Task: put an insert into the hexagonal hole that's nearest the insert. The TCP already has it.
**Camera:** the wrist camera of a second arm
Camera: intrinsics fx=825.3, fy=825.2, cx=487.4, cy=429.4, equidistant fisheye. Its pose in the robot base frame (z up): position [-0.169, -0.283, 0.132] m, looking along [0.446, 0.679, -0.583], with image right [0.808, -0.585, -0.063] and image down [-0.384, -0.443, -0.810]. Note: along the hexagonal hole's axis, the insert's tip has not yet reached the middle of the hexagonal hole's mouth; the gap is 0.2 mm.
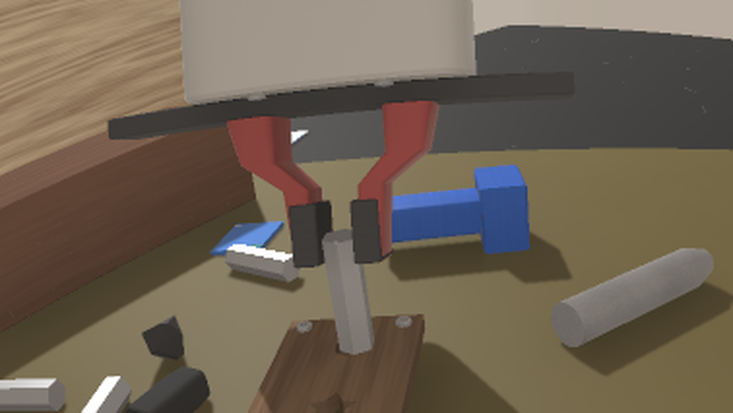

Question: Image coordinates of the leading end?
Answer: (357, 345)

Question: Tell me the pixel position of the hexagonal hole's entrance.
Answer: (352, 346)

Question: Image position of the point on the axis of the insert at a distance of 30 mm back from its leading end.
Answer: (342, 252)

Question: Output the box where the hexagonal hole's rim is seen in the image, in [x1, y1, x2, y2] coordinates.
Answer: [335, 337, 370, 355]

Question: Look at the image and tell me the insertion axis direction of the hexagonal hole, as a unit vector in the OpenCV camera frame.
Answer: [0.06, 0.81, 0.58]

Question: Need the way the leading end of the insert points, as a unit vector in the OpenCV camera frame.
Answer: [0.06, 0.81, 0.58]

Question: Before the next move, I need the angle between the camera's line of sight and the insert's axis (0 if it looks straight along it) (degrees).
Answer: 62 degrees

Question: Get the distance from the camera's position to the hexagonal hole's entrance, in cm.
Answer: 24.5 cm

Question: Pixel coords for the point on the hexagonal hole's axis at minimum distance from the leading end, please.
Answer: (352, 345)

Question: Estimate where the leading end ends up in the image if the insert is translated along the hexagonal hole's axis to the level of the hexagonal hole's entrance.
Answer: (357, 346)

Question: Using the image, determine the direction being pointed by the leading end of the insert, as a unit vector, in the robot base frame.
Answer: [-0.01, 0.00, -1.00]

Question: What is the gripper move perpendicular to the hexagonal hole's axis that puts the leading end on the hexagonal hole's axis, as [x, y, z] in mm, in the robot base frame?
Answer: [-1.2, 0.8, 0.0]

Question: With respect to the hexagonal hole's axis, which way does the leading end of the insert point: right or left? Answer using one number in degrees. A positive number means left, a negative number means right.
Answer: 0

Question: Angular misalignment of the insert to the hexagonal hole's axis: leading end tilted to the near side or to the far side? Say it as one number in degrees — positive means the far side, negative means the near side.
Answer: 0
